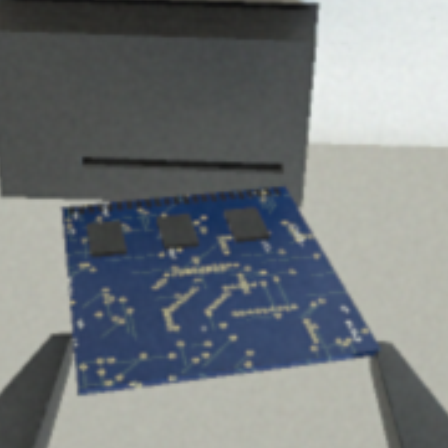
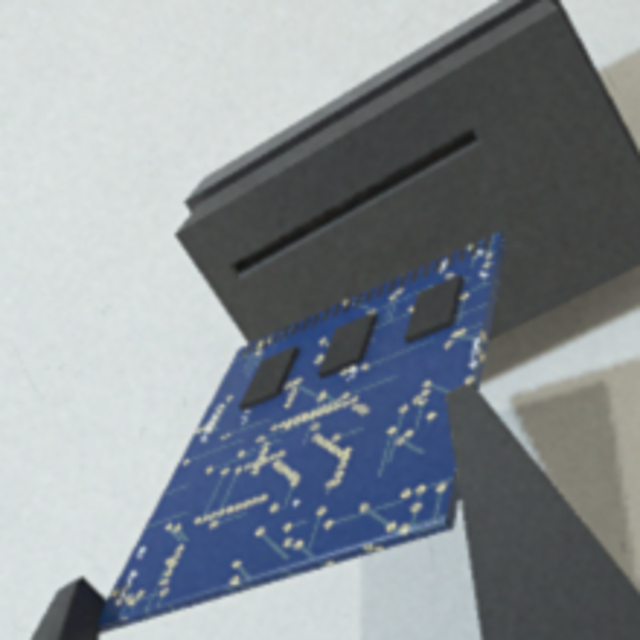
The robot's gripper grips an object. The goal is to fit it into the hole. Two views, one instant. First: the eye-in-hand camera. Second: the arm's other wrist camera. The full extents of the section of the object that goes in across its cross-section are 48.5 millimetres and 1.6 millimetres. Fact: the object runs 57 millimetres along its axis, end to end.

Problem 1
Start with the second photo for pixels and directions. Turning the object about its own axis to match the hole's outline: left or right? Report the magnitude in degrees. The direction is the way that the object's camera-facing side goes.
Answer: 1 deg right
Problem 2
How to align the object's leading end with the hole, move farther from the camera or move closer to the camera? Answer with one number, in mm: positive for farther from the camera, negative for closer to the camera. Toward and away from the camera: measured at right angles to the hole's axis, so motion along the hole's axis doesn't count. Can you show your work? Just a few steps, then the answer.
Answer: The second photo: leading end at (362, 297), hole at (351, 206)
The first photo: leading end at (176, 198), hole at (181, 165)
Let g be the gap along the axis, d the offset away from the second photo's camera, and s the offset to the right in the second photo
s ≈ 5.2 mm
In the second photo it looks 12.9 mm out along the axis: 0.29 g + 0.96 d - 0.05 s = 12.9
In the first photo it looks 7.3 mm out along the axis: 0.54 g - 0.66 d - 0.53 s = 7.3
Solving: g = 25.8 mm, d = 5.9 mm
Answer: -5.9
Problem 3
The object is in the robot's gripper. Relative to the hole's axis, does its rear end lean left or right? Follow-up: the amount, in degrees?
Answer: 5 deg left
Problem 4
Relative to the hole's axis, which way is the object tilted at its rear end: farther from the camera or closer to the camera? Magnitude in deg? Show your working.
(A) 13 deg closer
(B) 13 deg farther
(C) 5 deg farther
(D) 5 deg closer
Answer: If it were straight, the object would be seen about 22° from end-on
It's seen about 35° from end-on
Its rear end leans 35 - 22 = 13° farther from the camera, so its leading end points closer to the camera
Answer: B
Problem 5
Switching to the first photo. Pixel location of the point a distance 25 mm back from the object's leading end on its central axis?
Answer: (197, 261)
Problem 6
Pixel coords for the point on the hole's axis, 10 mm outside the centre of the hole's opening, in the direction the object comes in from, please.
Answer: (179, 187)
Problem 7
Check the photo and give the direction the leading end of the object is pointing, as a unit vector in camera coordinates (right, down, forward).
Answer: [-0.21, -0.40, 0.89]
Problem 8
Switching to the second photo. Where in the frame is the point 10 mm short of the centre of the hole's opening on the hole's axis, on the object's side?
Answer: (346, 223)
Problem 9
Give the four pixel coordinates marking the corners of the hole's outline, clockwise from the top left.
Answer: (233, 266), (472, 130), (478, 141), (239, 275)
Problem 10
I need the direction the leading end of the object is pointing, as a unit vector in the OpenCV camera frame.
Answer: [0.24, -0.53, 0.81]
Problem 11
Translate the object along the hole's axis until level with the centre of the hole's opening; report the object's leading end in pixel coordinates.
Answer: (373, 244)
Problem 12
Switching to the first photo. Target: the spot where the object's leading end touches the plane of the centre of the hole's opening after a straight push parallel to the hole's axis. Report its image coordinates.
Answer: (182, 137)
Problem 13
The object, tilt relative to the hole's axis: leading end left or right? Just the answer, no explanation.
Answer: Left
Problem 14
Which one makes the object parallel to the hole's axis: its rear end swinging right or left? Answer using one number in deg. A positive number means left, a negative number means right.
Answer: 12
